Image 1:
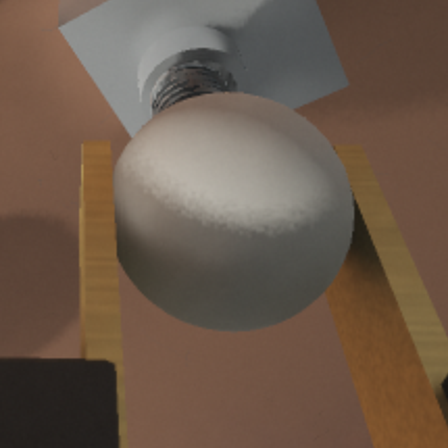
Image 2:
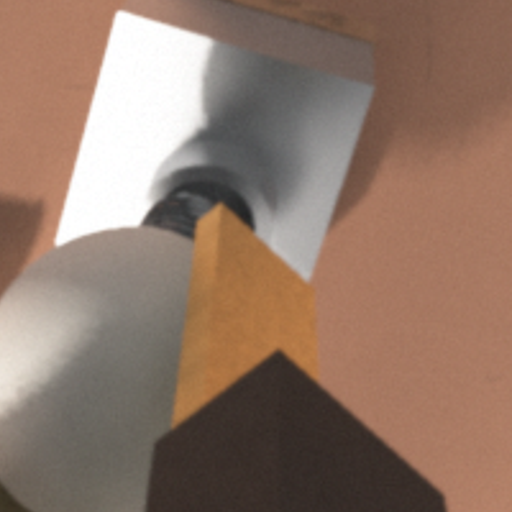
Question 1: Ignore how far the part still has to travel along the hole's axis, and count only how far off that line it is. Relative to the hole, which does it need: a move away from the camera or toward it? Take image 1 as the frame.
away

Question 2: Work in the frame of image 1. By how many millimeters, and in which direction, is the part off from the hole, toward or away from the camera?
1.9 mm toward the camera

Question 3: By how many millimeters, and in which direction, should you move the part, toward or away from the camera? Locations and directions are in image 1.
1.9 mm away from the camera

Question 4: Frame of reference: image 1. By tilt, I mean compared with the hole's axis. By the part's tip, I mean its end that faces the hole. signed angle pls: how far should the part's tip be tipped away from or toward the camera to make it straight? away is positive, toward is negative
-6°

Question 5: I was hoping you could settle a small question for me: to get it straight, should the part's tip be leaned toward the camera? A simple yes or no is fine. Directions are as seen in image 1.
Yes

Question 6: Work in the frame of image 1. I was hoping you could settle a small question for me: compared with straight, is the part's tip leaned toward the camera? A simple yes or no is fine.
No

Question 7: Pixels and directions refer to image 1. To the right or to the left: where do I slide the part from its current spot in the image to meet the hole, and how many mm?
To the right, 1.3 mm

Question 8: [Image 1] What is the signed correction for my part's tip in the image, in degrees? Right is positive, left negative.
2°
